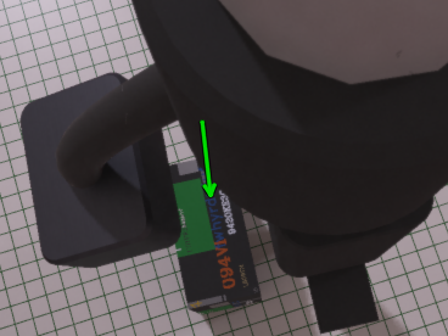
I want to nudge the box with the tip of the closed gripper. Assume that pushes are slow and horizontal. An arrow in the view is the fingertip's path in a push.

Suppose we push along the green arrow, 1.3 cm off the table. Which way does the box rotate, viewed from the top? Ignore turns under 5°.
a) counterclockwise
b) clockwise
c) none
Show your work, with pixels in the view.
The push goes from (202, 121) to (210, 195).
In the view, it goes mostly down.
The center of mass is at (214, 239). Projected to the push's height, it's at (216, 243).
The push's line passes through the center of mass.
Pushing down, through the center of mass, slides it with almost no turn.
Answer: c
